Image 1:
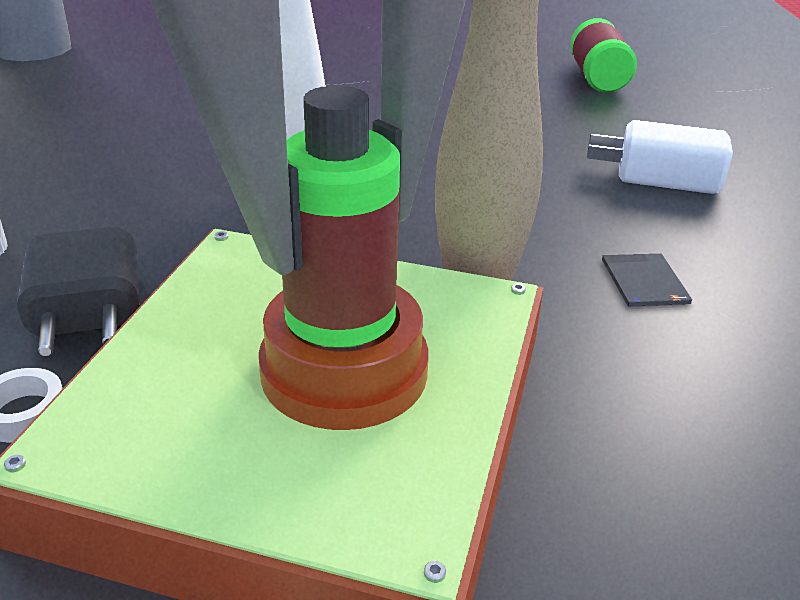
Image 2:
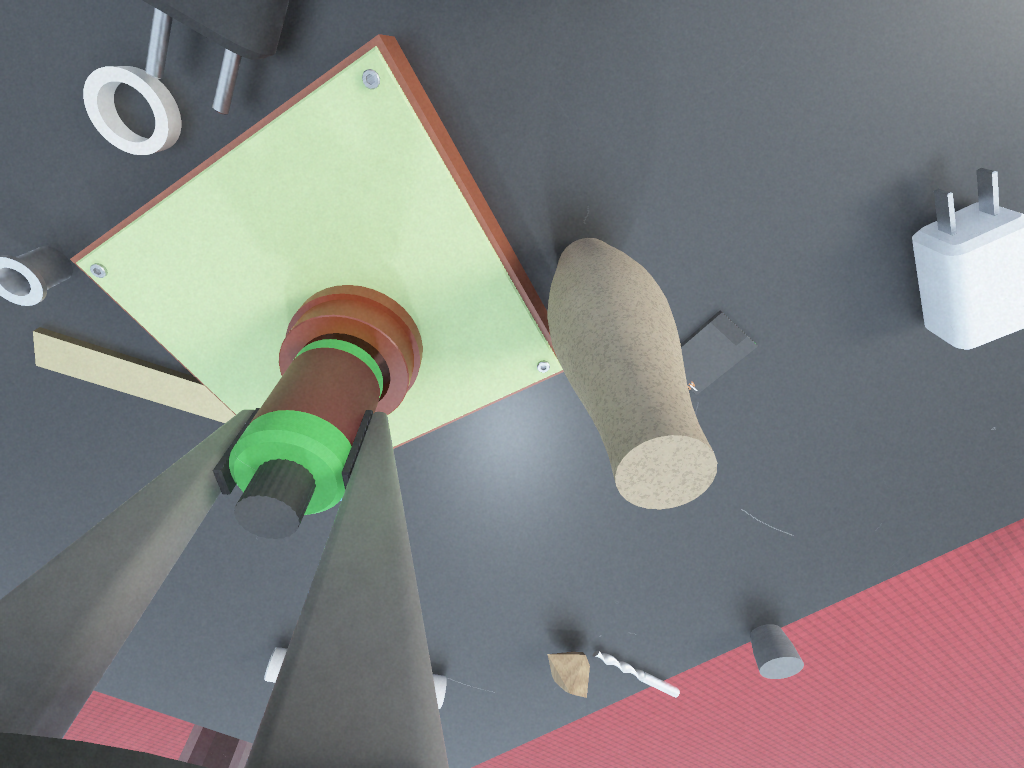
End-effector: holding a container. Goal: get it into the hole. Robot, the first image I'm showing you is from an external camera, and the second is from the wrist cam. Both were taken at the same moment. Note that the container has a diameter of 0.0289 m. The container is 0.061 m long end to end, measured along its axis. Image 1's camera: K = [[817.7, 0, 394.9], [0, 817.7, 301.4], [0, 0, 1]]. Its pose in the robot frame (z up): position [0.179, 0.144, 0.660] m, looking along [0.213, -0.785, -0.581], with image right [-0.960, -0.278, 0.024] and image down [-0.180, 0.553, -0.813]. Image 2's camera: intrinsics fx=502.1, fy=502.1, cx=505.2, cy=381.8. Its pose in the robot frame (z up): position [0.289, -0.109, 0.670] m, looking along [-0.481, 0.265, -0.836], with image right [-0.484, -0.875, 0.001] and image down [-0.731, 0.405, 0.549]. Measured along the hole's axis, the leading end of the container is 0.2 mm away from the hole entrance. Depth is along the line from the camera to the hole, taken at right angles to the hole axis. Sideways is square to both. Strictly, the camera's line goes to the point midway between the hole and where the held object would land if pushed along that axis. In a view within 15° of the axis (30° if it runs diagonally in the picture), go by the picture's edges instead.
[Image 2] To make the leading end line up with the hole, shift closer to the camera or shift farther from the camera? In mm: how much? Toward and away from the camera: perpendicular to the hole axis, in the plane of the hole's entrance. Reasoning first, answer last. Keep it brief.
Image 2: leading end at (340, 375), hole at (344, 373)
Image 1: leading end at (340, 318), hole at (343, 315)
Let g be the gap along the axis, d the offset away from image 2's camera, and s the offset to the right in image 2
s ≈ -1.0 mm
In image 2 it looks 1.0 mm out along the axis: 0.59 g + 0.81 d = 1.0
In image 1 it looks -0.7 mm out along the axis: 0.8 g - 0.59 d + 0.11 s = -0.7
Solving: g = 0.1 mm, d = 1.2 mm
Answer: Closer, 1.2 mm
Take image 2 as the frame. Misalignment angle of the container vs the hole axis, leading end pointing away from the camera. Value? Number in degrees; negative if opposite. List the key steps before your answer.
Leading end at (340, 375)
50 mm back along its center line: (284, 484)
If it were straight, that would be at (284, 484)
The difference has a component of 0.0 px closer to the camera
At about 2.83 px/mm, that's 0.0 / 2.83 = 0.0 mm
Its back end leans asin(0.0 / 50) = 0° that way
Answer: 0
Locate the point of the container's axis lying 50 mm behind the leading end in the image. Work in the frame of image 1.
(337, 142)
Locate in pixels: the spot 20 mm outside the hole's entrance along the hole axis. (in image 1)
(342, 251)
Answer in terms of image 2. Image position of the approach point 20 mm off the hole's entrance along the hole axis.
(326, 409)
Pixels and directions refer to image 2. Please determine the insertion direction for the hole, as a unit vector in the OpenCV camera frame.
[0.00, -0.55, 0.84]
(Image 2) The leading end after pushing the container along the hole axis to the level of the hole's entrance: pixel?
(340, 374)
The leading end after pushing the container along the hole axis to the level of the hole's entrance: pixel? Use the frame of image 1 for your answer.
(340, 318)
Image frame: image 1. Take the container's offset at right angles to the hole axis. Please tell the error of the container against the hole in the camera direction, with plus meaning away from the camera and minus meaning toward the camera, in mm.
-1.3 mm
